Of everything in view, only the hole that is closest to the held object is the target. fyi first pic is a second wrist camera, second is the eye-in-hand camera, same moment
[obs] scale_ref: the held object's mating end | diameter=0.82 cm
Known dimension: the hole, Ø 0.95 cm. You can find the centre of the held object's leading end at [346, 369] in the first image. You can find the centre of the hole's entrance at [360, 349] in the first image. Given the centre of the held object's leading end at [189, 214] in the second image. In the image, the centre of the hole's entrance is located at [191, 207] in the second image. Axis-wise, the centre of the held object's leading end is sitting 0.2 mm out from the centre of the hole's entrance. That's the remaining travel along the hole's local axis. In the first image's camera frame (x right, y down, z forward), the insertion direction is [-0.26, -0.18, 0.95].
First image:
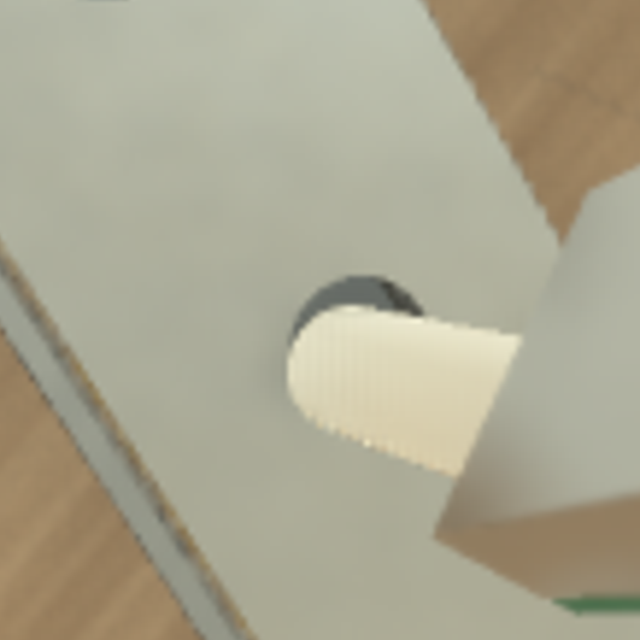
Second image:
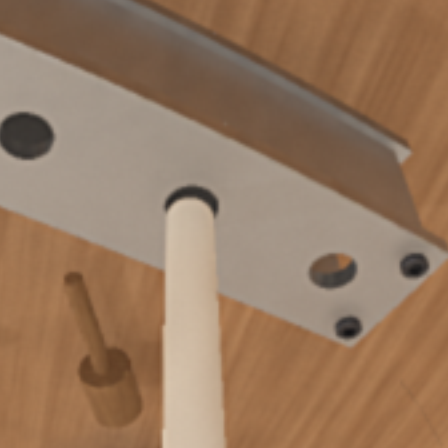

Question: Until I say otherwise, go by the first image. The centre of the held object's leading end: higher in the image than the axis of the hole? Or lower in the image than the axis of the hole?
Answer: Lower
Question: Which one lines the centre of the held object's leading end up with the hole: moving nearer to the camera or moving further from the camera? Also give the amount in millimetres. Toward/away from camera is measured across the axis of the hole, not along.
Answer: Further, 0.6 mm
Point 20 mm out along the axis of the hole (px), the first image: [453, 380]
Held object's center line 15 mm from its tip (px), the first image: [411, 387]
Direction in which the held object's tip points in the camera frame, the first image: [-0.25, -0.15, 0.95]
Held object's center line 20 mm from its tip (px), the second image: [191, 295]
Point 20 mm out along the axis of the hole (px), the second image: [195, 288]
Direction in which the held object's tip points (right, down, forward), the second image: [0.00, -0.75, 0.66]
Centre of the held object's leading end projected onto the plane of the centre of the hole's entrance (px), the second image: [189, 214]
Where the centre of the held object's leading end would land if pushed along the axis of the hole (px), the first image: [345, 368]
